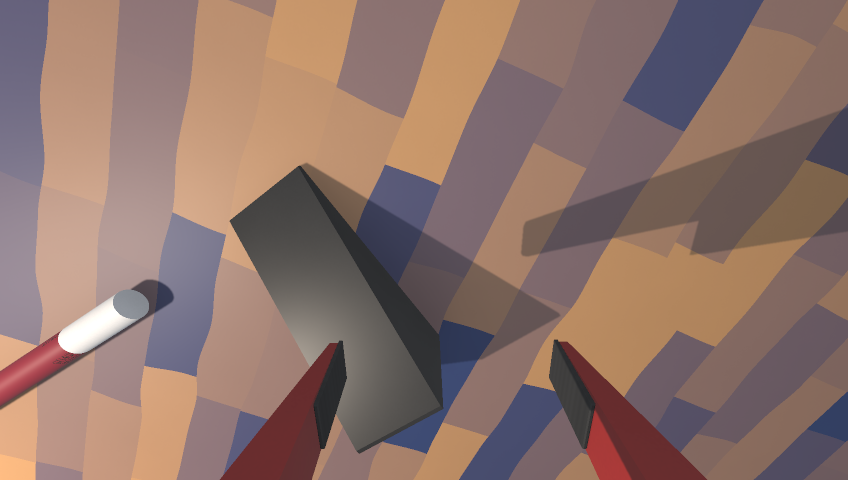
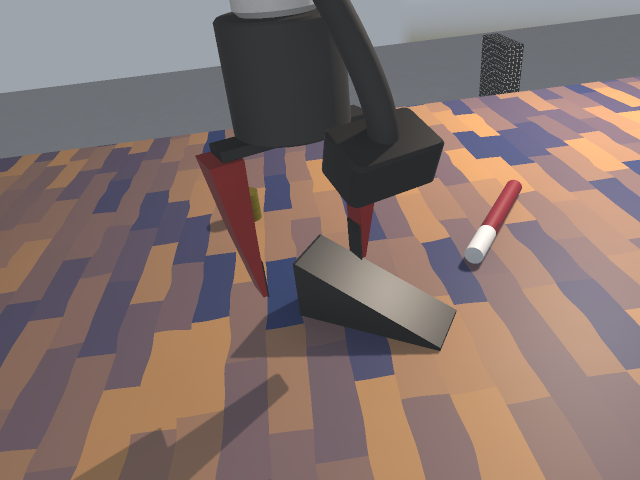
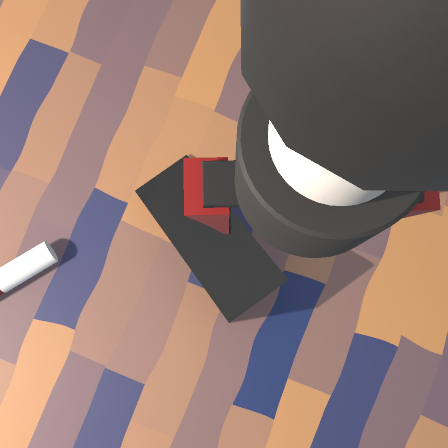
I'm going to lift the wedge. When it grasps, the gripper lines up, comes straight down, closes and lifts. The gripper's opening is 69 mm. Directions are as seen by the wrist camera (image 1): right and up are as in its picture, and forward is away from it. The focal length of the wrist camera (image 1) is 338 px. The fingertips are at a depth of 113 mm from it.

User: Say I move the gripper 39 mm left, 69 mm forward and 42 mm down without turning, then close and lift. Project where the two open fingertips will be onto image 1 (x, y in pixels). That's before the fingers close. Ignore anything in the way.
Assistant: [302, 391] and [430, 391]

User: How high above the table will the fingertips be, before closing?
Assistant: 11 mm

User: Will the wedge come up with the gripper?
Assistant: No.

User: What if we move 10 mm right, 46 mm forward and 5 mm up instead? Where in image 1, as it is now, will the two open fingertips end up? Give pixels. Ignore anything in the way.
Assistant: [388, 314] and [535, 313]
